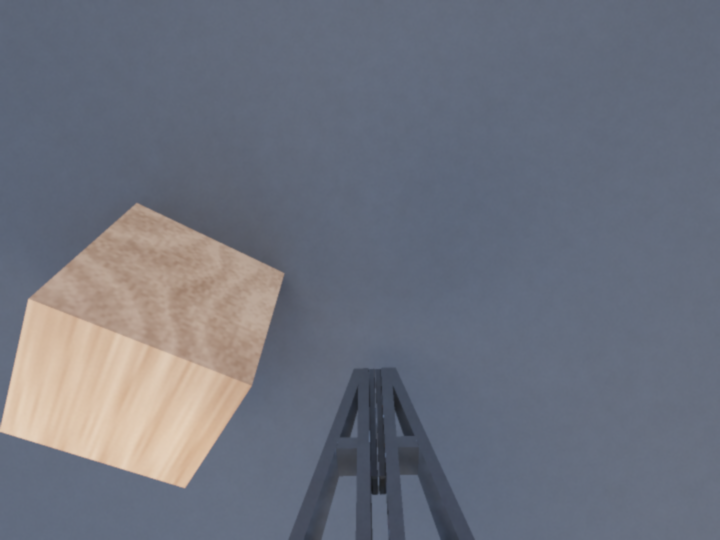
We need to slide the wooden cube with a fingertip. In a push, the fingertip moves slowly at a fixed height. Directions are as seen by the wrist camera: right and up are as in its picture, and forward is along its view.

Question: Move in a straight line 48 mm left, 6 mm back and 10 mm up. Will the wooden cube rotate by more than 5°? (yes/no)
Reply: no

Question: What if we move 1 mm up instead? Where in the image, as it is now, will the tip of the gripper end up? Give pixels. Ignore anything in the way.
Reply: [375, 375]

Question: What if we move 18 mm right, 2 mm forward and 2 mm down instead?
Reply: [429, 381]
